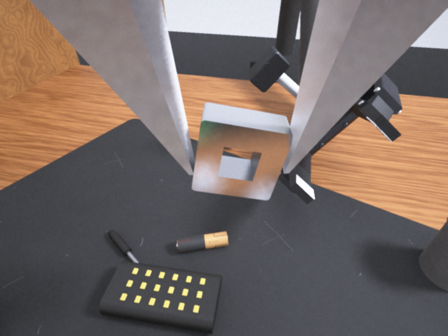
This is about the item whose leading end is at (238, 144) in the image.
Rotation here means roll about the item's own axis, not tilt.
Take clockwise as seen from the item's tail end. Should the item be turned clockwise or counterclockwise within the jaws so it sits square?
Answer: Counterclockwise
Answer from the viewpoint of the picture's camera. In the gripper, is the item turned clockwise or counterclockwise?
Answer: Clockwise
